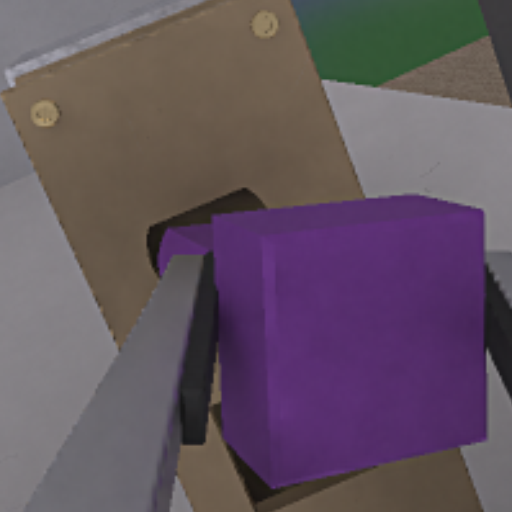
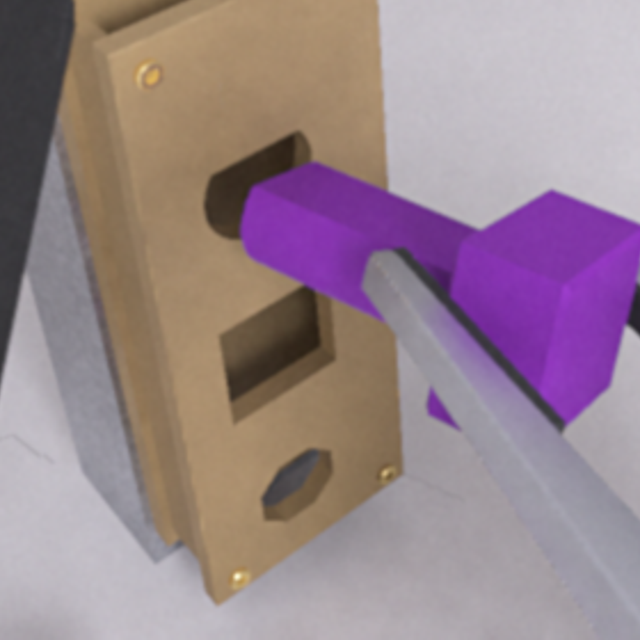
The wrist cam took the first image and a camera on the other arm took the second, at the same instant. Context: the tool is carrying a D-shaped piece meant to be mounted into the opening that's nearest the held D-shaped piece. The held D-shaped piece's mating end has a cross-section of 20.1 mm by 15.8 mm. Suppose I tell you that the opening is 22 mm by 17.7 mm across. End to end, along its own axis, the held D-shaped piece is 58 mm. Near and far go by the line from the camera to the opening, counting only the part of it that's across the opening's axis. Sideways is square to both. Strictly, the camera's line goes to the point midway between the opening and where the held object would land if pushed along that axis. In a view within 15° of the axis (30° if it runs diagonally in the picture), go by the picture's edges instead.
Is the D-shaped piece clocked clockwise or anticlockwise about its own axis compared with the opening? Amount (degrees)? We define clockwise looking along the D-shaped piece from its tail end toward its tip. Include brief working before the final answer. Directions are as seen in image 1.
Across its tip, its midline runs from (214, 209) to (218, 303)
Matched to the opening, that would run from (198, 214) to (234, 298)
So it's rolled about 20° clockwise
Final answer: Clockwise, 20 degrees
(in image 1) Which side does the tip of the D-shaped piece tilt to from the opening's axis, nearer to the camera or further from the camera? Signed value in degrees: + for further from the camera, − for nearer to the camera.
3
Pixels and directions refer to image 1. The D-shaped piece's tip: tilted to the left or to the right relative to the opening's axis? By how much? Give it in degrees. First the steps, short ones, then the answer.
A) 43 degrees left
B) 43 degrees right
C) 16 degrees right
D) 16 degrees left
Tip at (216, 256)
50 mm back along its center line: (355, 330)
If it were straight, that would be at (249, 383)
The difference has a component of 116.5 px to the right
At about 8.46 px/mm, that's 116.5 / 8.46 = 13.8 mm
Its tail end leans asin(13.8 / 50) = 16° that way, so its tip points to the left
Final answer: D
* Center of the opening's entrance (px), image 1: (211, 241)
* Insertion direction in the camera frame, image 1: [-0.14, -0.21, 0.97]
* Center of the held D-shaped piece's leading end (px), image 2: (279, 203)
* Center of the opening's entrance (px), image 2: (259, 182)
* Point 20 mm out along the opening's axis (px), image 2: (332, 244)
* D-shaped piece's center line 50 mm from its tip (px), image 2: (546, 322)
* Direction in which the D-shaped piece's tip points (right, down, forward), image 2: [-0.83, -0.30, 0.47]
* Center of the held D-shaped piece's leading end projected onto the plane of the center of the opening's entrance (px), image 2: (260, 187)
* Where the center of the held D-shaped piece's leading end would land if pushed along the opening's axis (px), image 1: (214, 247)
